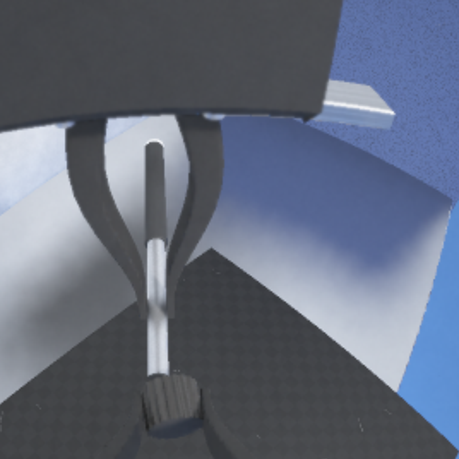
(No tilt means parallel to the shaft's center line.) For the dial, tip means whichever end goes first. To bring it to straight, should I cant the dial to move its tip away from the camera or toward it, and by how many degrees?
Tip toward the camera, 5°
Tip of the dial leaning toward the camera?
No
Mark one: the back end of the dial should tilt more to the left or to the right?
left
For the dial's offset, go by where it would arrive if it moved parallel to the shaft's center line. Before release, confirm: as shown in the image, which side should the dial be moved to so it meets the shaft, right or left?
Left
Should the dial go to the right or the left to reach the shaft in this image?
The left
